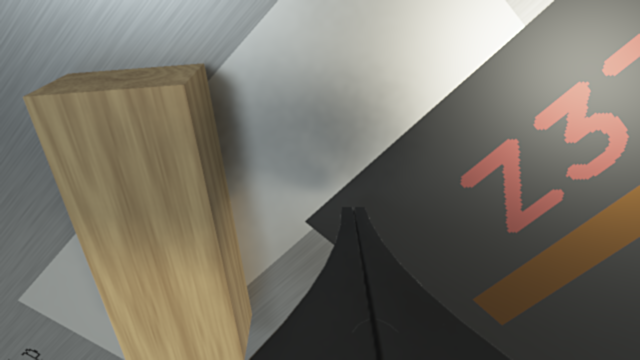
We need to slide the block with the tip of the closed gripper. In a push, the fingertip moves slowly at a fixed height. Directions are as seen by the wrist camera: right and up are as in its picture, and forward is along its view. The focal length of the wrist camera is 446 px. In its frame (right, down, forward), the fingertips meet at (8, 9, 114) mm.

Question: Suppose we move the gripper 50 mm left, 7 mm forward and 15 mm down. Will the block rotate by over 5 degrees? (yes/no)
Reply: yes

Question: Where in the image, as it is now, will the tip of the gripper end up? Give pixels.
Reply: (164, 268)

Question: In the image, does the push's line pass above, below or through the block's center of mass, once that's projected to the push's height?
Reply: Below it
